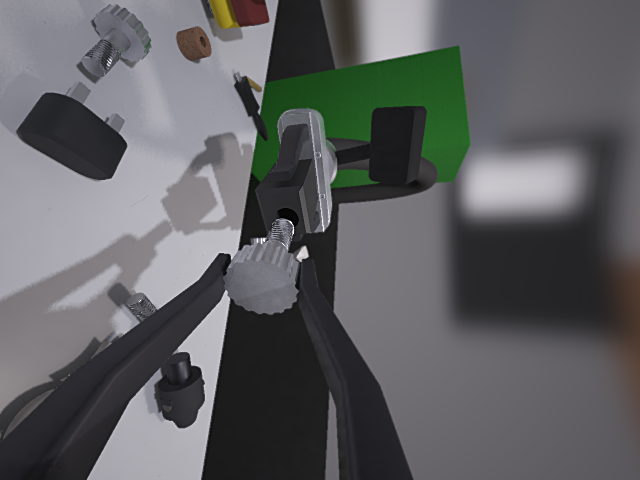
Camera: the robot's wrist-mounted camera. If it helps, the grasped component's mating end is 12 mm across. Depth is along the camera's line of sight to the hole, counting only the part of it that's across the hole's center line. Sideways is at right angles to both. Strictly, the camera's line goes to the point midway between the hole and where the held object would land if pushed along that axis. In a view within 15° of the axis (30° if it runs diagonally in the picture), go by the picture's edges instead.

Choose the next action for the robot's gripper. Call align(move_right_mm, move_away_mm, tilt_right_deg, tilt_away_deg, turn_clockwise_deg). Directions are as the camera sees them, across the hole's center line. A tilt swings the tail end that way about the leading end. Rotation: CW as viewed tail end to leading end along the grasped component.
align(0.0, 0.7, 0, 0, 0)
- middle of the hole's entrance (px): [286, 218]
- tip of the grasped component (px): [283, 227]
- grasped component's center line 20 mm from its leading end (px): [274, 250]
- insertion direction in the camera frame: [0.08, -0.55, 0.83]
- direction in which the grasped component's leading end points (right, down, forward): [0.07, -0.56, 0.83]
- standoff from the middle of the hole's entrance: 11 mm
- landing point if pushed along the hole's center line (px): [287, 217]
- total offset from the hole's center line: 1 mm
